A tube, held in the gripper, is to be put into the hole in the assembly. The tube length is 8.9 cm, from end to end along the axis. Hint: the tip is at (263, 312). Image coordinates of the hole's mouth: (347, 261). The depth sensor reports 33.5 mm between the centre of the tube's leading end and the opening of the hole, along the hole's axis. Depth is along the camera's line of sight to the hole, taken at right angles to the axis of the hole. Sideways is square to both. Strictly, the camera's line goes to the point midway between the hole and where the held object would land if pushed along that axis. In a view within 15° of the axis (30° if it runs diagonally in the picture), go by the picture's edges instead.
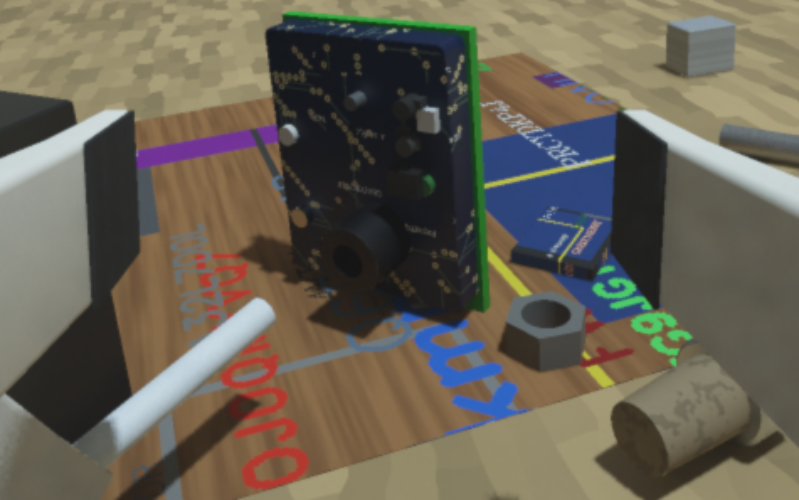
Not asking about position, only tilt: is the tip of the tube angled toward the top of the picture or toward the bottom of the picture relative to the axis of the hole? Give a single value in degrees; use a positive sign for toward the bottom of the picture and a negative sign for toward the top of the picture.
-1
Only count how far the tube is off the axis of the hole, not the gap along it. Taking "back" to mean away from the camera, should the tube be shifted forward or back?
back
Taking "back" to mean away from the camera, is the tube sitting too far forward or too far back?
too far forward
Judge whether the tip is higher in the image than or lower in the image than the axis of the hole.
Higher
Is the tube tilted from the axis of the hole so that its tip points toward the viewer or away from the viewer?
Toward
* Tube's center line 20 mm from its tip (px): (202, 362)
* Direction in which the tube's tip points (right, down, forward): [0.57, -0.33, 0.75]
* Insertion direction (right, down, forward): [0.56, -0.29, 0.78]
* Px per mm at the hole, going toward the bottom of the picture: 3.7
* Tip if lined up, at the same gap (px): (266, 327)
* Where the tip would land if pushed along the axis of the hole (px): (345, 248)
